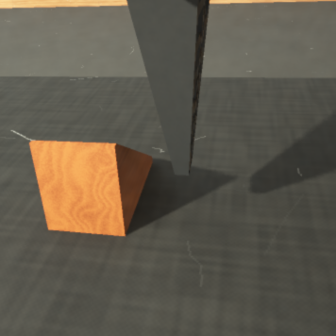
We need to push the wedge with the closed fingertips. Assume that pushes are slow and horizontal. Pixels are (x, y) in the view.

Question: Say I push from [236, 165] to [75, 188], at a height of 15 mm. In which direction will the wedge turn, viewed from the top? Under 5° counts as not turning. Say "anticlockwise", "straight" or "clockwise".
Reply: clockwise
